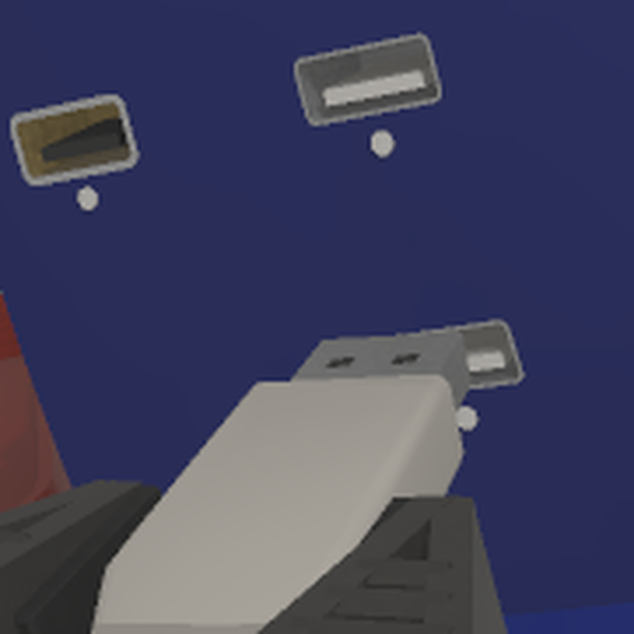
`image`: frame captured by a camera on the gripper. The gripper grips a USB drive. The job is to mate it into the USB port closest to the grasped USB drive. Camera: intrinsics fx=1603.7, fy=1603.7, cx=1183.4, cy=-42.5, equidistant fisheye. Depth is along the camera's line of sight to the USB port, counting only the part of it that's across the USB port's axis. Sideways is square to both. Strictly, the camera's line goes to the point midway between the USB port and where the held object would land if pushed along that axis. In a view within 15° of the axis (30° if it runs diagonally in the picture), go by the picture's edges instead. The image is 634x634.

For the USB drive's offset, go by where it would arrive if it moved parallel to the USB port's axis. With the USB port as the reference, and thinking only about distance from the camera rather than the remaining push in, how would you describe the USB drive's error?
Closer to the camera than the target

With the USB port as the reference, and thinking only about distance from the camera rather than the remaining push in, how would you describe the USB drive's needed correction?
Further from the camera

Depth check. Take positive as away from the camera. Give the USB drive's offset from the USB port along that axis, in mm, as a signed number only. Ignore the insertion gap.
-3

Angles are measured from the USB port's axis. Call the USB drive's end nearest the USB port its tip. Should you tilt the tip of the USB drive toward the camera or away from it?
toward

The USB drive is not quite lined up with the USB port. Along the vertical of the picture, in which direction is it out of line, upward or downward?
Upward

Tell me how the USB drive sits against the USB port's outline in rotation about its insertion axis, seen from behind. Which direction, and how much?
Clockwise, 7.6 degrees

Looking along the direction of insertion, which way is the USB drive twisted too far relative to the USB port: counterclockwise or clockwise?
clockwise

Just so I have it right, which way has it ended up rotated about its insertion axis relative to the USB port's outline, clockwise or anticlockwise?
Clockwise
